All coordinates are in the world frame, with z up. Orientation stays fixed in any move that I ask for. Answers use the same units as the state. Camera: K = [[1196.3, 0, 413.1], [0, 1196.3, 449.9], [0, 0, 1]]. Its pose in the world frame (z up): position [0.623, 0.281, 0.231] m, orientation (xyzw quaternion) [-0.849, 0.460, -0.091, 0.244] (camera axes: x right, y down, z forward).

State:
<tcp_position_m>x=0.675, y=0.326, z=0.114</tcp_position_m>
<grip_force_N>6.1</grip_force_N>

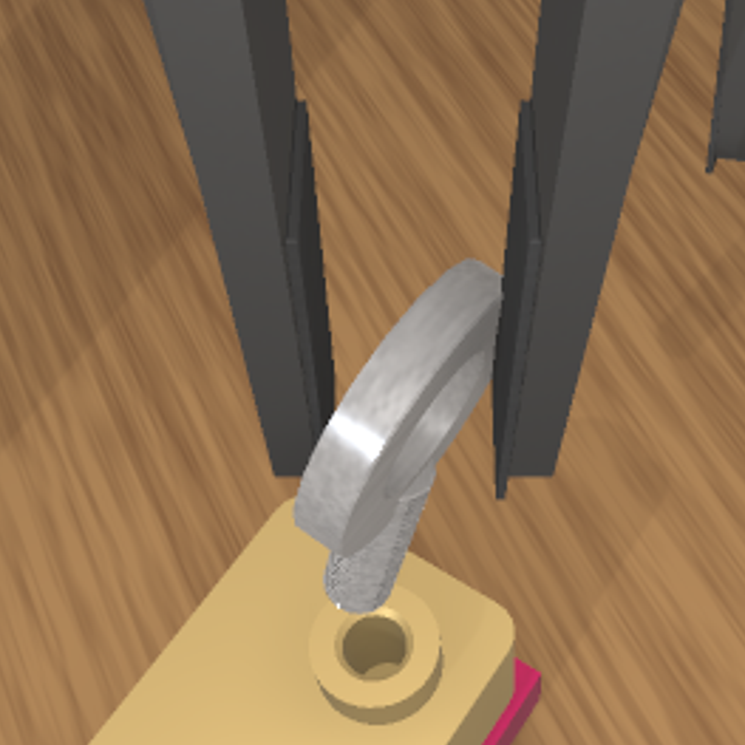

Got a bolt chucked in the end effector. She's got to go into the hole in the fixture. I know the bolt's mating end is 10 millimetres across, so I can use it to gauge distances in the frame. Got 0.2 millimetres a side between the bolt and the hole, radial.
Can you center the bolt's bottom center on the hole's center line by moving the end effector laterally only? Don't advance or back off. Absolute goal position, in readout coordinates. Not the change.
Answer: x=0.675, y=0.326, z=0.114
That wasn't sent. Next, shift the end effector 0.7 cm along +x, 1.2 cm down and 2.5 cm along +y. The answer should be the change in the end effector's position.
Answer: x=0.007, y=0.025, z=-0.012
